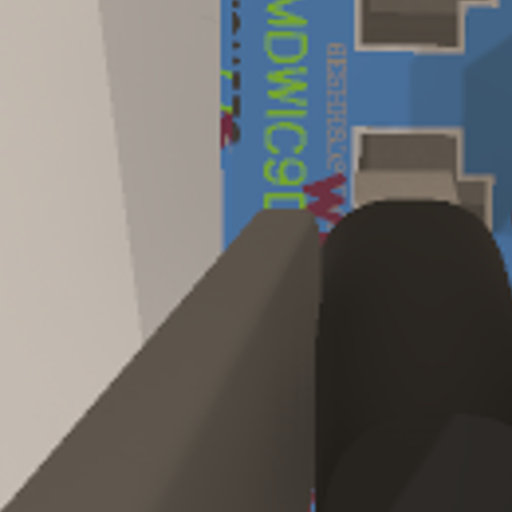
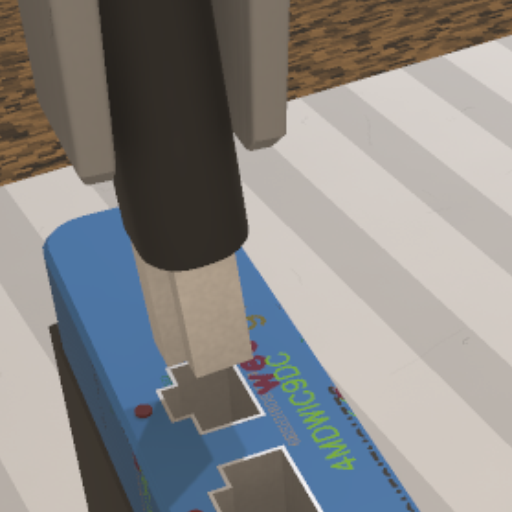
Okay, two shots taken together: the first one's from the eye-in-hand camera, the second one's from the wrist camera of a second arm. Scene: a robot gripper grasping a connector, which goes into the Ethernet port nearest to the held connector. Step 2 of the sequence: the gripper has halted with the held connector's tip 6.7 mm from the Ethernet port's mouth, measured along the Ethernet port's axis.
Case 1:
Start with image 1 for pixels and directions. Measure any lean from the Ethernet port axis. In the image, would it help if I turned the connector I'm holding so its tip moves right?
Yes

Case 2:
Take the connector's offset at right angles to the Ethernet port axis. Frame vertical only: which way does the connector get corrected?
Toward the top

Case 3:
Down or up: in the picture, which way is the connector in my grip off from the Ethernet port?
down

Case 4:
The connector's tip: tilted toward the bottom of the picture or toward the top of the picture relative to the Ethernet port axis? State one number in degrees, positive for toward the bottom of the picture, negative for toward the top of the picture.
0

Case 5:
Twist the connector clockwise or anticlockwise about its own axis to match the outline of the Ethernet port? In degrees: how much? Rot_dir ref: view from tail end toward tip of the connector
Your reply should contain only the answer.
0 degrees
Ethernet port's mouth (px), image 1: (406, 215)
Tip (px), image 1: (400, 252)
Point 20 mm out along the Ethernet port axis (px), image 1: (398, 291)
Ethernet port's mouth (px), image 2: (214, 391)
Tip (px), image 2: (208, 340)
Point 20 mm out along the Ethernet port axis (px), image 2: (197, 246)
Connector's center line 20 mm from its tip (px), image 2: (177, 189)
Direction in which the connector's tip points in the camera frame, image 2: [0.08, 0.76, 0.65]
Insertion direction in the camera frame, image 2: [0.02, 0.78, 0.63]
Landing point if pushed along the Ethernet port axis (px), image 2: (213, 385)
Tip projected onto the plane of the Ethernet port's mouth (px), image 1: (403, 228)
